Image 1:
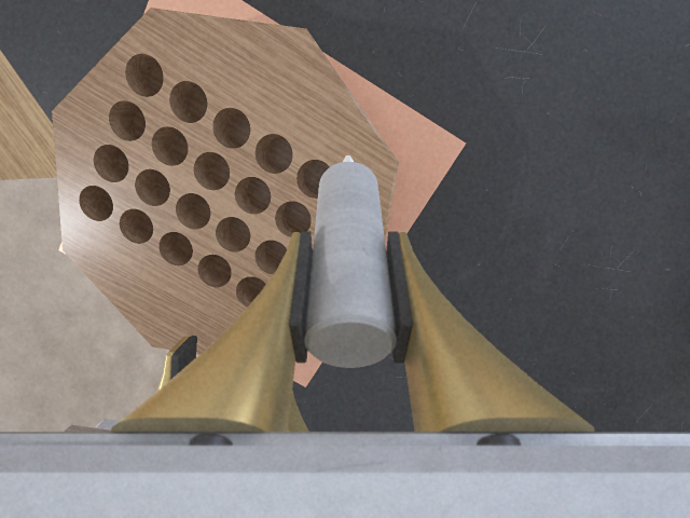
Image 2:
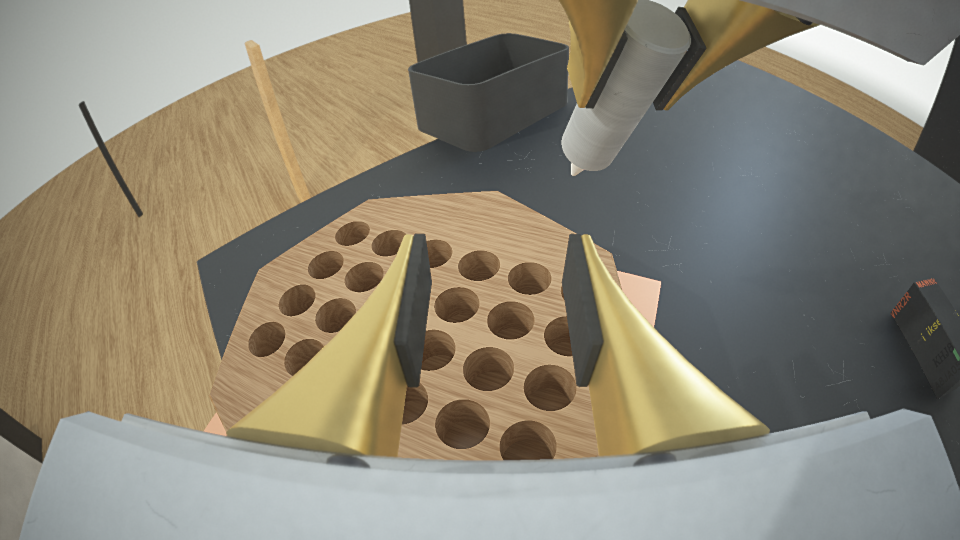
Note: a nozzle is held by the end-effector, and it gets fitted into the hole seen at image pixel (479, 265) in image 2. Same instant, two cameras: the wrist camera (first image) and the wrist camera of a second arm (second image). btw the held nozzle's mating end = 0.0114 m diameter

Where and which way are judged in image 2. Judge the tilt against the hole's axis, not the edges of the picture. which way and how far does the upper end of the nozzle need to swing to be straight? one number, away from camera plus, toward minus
+28.0°

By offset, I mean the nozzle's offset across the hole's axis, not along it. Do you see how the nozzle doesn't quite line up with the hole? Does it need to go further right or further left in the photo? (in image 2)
It needs to go further left.

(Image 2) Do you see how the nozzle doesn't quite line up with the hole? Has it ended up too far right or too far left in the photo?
It's ended up too far right.

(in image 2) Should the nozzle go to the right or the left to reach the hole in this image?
The left

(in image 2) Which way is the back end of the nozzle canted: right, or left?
It's canted right.

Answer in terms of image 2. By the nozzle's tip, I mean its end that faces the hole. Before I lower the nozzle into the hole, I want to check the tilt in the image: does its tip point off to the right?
No

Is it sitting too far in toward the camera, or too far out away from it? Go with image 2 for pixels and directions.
Too far out away from it
